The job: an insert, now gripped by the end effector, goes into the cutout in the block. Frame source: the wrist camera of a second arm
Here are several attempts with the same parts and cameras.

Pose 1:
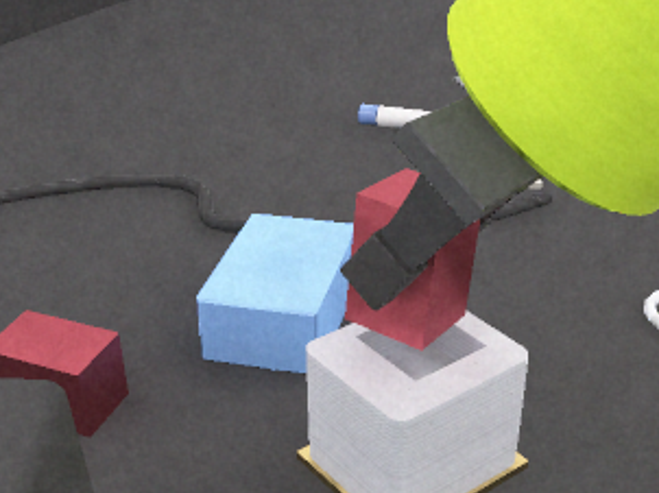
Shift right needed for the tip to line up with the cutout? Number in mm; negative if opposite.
4.6
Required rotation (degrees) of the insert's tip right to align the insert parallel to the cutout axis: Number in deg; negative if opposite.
4.7
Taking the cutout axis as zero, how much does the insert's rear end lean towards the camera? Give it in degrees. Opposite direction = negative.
-3.4
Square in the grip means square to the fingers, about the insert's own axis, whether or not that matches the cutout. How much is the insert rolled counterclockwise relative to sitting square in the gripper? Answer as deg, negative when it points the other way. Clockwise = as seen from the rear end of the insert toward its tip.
0.0
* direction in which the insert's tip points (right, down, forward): [-0.10, 0.88, 0.47]

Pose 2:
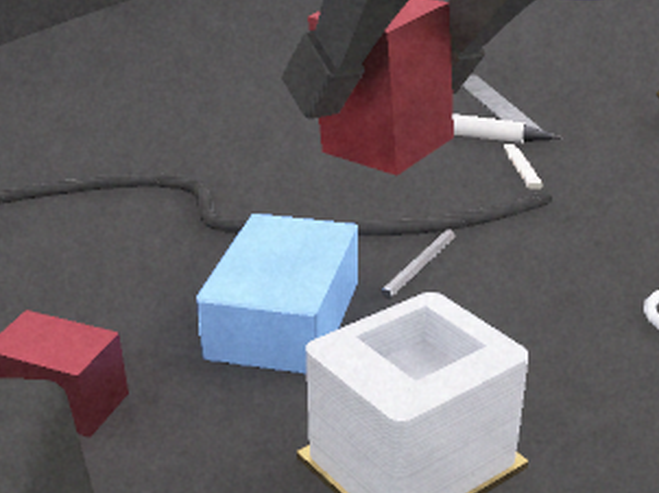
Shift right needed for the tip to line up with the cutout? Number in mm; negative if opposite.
10.8
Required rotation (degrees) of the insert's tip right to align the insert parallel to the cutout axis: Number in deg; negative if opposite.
-4.6
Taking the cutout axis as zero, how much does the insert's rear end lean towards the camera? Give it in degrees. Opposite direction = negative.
3.3
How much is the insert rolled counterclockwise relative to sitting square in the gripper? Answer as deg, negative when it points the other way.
12.8
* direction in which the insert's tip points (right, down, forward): [0.07, 0.82, 0.56]

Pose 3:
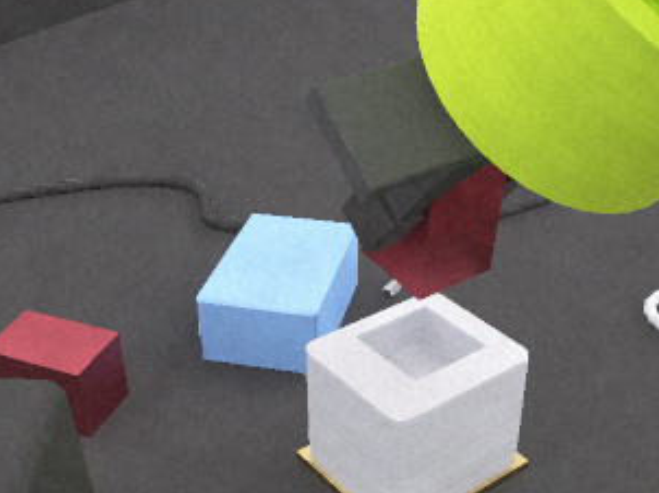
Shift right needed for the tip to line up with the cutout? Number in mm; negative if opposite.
-0.3
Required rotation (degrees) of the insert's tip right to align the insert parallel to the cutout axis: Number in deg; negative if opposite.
3.8
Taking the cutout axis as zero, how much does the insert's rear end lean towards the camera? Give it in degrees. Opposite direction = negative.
6.6
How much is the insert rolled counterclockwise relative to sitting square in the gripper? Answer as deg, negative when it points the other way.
0.0
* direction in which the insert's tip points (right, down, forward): [-0.07, 0.78, 0.62]

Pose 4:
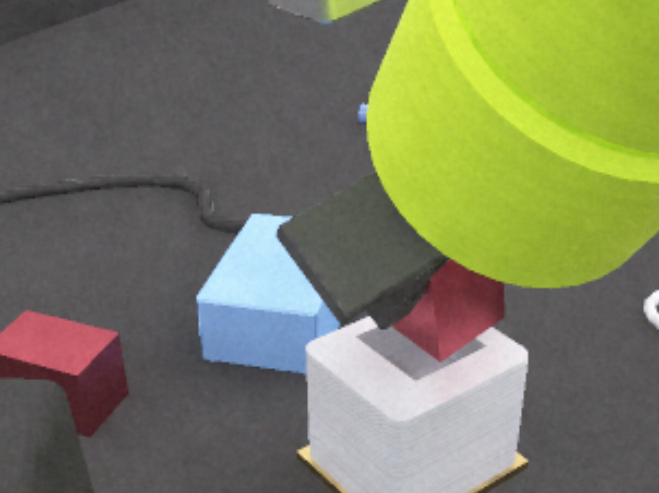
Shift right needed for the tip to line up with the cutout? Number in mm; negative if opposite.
-6.3
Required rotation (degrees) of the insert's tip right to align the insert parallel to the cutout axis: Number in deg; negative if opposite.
-7.4
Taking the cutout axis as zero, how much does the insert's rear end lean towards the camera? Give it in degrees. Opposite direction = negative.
9.3
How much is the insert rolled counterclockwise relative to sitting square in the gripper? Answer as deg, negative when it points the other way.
0.0
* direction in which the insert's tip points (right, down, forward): [0.13, 0.76, 0.64]

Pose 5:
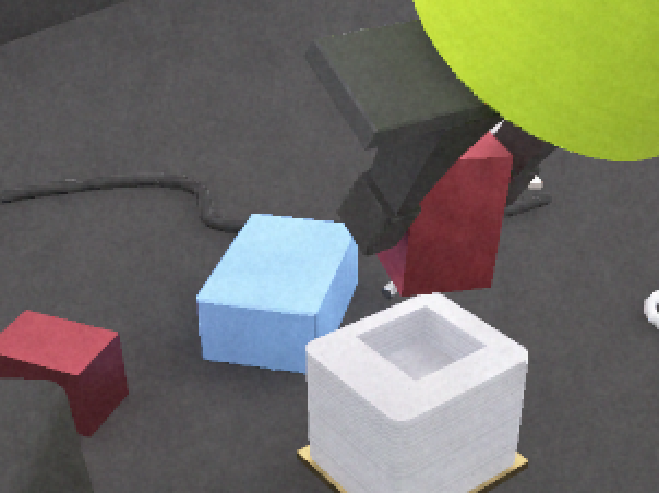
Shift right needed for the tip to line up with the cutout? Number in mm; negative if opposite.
-1.6
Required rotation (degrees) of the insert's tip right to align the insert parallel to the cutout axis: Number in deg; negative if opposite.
4.2
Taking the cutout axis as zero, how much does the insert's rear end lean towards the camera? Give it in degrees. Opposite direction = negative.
0.7
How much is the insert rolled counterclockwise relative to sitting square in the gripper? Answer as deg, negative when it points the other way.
-20.8
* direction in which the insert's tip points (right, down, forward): [-0.09, 0.84, 0.53]

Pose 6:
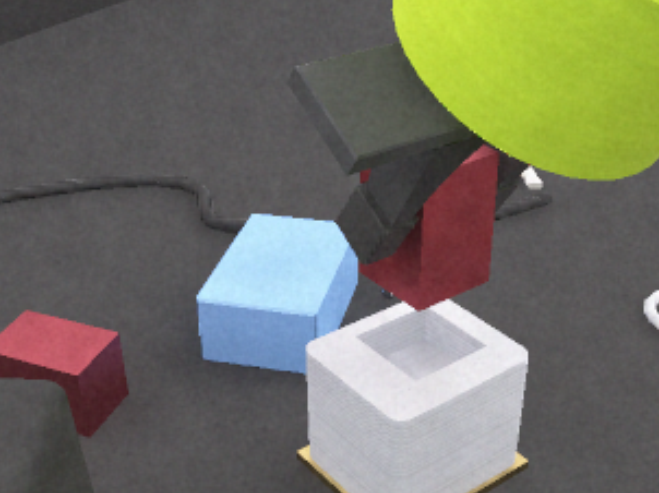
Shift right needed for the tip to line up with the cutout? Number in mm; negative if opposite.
0.0
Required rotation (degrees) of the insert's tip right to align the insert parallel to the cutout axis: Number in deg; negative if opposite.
0.0
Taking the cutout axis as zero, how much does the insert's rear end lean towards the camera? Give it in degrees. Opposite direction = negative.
0.0
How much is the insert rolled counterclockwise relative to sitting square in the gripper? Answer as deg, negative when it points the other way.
0.0
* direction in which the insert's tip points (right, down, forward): [-0.01, 0.85, 0.52]
